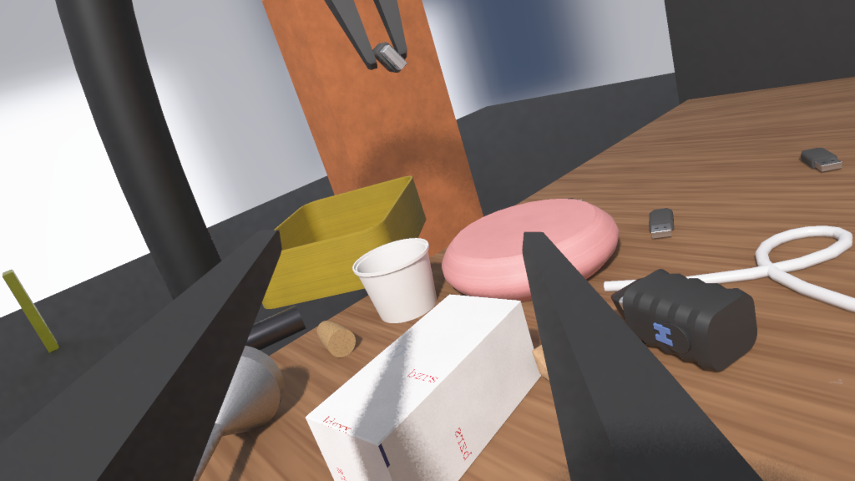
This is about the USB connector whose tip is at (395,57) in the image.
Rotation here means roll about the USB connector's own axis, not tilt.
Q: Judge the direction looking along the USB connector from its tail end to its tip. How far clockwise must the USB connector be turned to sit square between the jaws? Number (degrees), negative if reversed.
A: -29
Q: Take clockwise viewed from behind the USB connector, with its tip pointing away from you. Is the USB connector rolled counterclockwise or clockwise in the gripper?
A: Clockwise
